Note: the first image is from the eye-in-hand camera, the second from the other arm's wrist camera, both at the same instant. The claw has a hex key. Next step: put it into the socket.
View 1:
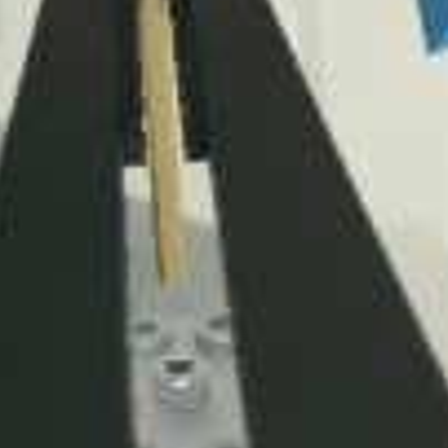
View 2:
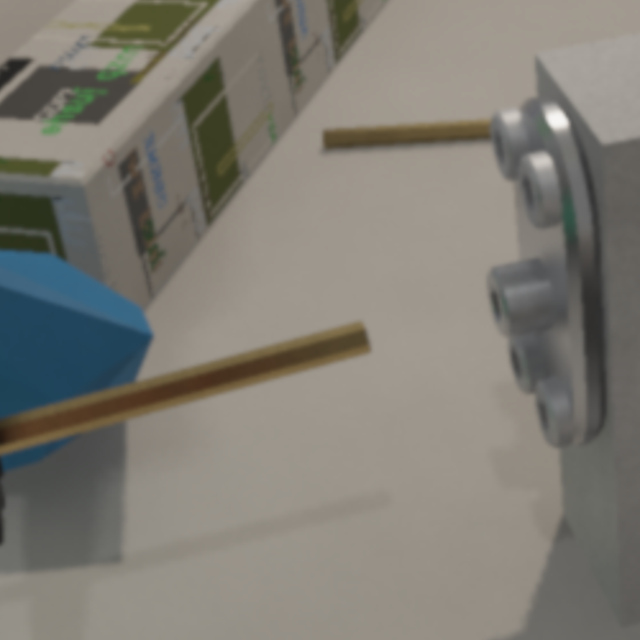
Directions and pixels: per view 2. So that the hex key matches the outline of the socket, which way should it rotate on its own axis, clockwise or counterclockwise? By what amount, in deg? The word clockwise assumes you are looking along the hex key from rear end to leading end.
Can't tell exactly from this view: somewhere between 32 deg clockwise and 4 deg counterclockwise. A closer look or another angle would help.
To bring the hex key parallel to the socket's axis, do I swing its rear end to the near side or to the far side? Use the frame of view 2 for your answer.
near side
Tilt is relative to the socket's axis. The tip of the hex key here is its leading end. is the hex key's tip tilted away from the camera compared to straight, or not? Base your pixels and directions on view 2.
no
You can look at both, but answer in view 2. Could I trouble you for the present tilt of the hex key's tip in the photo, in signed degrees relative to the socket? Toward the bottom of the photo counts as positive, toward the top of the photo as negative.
-3°
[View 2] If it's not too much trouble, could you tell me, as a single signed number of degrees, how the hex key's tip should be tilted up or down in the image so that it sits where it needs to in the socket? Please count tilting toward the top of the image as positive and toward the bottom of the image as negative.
-3°
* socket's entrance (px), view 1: (179, 365)
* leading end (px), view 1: (171, 281)
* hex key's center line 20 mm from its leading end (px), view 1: (160, 125)
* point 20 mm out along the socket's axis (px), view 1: (167, 229)
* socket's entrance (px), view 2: (495, 303)
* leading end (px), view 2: (367, 336)
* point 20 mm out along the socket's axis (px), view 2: (283, 348)
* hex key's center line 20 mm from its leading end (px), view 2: (152, 395)
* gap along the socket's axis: 12.3 mm
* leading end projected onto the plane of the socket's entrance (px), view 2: (496, 308)
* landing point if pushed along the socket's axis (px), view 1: (179, 362)
